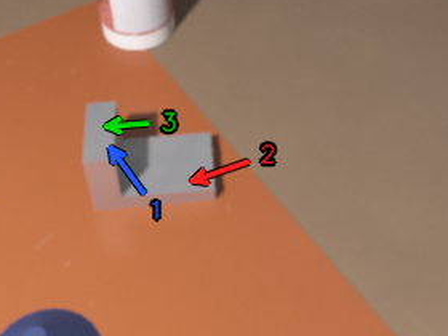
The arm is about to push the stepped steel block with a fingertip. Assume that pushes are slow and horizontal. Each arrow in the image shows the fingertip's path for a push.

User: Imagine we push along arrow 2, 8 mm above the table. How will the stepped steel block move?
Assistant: It slides, and turns clockwise by about 5° (seen from above).
